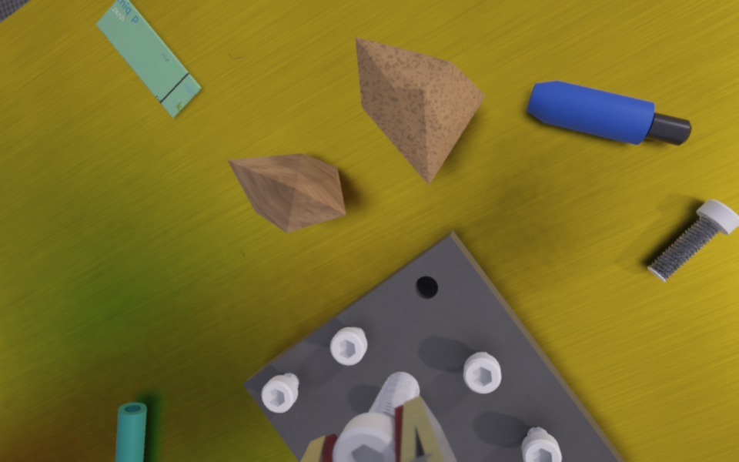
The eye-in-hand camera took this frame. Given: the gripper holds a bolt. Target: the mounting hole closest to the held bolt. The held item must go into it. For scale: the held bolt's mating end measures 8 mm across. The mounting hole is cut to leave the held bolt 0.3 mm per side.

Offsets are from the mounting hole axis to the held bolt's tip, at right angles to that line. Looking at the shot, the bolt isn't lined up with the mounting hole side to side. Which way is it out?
Right
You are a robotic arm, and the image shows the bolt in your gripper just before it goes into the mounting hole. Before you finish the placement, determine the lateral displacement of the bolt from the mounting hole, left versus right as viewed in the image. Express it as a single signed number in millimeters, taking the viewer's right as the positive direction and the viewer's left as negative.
+1.7 mm
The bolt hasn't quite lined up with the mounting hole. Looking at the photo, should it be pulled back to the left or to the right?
It should be pulled back to the left.
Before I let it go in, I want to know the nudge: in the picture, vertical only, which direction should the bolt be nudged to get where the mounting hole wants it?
Up
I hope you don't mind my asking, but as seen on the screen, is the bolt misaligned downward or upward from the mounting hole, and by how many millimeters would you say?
Downward, 6.2 mm
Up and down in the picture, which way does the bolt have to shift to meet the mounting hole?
Up
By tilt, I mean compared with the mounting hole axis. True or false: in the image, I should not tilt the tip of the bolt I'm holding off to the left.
False
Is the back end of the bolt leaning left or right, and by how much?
Left, 2.8°
